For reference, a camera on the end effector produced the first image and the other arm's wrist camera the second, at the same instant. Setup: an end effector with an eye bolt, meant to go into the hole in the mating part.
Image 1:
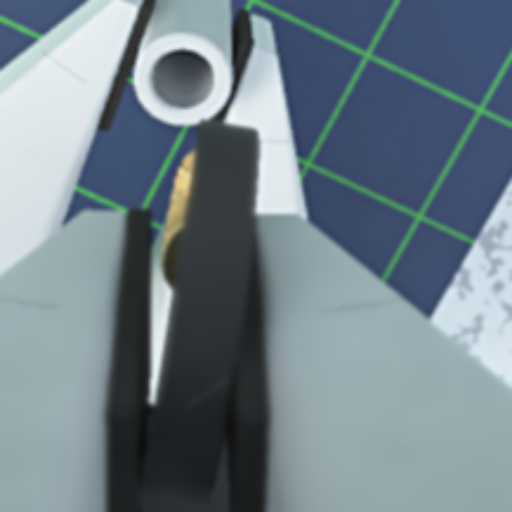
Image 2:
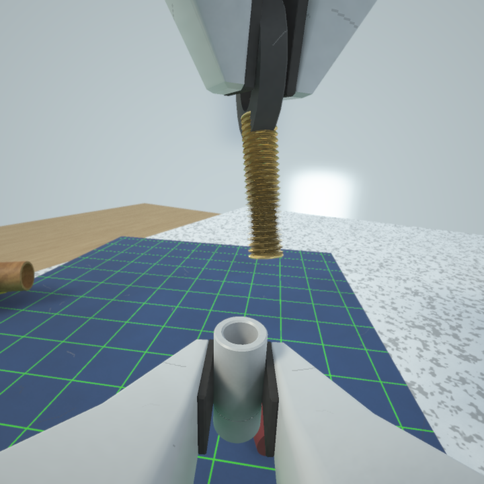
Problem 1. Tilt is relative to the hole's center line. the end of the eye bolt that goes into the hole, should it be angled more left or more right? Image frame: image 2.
left
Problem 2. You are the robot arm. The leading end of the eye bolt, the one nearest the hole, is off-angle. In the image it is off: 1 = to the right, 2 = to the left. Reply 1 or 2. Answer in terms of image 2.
1
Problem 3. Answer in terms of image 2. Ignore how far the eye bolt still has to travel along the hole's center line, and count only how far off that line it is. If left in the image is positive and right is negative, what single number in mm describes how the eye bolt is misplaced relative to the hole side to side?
-4.9 mm
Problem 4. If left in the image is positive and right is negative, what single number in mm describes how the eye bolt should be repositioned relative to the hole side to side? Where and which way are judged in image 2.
+4.9 mm
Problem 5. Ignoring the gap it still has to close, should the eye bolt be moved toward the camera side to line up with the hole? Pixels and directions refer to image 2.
No
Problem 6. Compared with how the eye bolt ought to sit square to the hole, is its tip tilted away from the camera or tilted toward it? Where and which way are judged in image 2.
Toward it
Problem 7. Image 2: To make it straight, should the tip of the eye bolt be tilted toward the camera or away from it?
The tip should be tilted 15.2° away from the camera.
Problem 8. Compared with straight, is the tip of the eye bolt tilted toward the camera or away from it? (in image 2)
The tip is tilted 15.2° toward the camera.
